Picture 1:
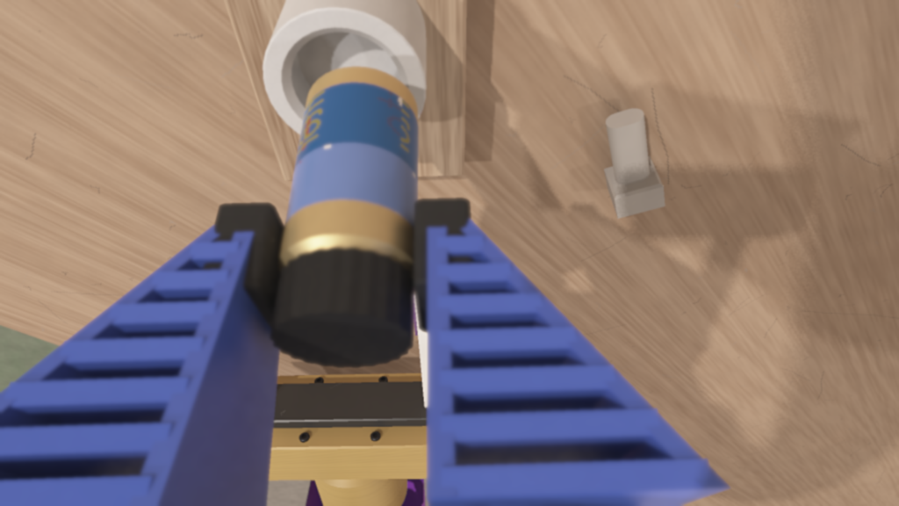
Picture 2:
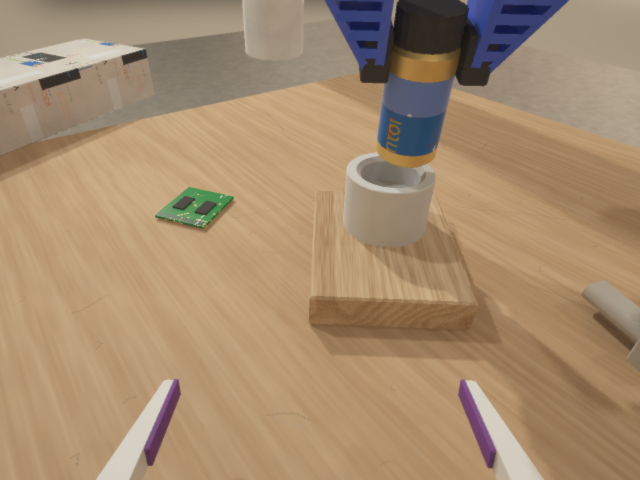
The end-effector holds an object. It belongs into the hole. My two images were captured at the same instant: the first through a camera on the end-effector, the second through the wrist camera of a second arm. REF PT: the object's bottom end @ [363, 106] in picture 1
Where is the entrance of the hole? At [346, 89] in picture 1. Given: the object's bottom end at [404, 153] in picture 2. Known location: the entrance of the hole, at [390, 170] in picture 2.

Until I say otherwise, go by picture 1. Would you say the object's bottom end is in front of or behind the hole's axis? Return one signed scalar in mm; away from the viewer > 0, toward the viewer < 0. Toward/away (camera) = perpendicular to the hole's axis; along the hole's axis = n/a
-1.8
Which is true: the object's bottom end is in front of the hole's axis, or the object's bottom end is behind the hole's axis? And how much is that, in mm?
1.8 mm in front
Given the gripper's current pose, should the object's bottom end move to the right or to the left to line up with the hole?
left
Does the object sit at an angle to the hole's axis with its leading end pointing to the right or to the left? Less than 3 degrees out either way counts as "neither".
neither
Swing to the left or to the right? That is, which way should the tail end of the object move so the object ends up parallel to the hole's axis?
left
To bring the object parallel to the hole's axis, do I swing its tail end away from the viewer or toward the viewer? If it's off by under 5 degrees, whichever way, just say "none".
toward
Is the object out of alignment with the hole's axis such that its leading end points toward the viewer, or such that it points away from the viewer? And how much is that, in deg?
7.9 degrees toward
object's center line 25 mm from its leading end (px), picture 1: [356, 188]
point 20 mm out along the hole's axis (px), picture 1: [337, 138]
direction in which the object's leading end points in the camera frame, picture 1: [-0.03, -0.84, 0.54]
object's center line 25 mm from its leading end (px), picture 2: [414, 100]
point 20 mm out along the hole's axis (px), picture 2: [396, 128]
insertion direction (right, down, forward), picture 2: [-0.02, 0.81, 0.59]
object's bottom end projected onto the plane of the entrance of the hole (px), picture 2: [402, 170]
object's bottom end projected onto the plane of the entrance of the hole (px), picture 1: [366, 87]
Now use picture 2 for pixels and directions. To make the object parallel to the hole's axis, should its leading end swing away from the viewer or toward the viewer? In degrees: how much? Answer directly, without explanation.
8.0 degrees toward
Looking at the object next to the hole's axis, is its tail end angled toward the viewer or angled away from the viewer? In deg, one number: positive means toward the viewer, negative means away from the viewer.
8.0
